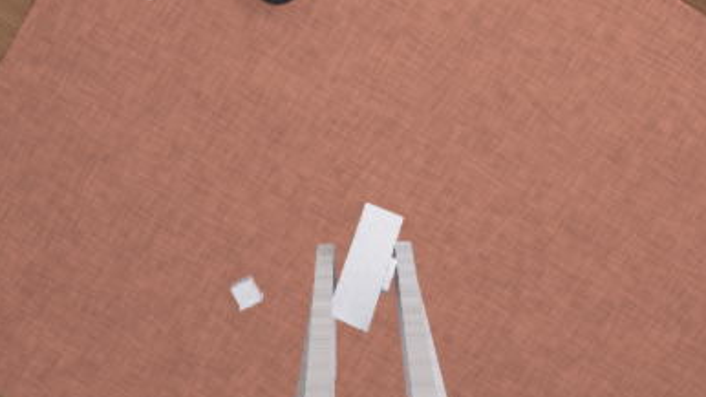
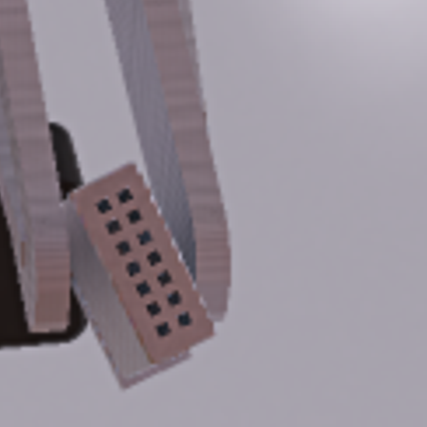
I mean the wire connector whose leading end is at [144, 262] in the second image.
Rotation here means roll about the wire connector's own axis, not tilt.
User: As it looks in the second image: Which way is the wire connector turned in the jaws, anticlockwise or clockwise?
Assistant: anticlockwise

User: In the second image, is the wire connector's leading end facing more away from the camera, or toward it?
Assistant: toward

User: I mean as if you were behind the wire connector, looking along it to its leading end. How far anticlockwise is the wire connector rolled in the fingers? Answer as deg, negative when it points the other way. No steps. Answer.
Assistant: -23

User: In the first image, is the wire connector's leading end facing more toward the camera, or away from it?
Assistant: away

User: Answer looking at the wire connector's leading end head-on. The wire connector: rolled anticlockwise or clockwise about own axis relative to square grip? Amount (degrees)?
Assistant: 23° anticlockwise
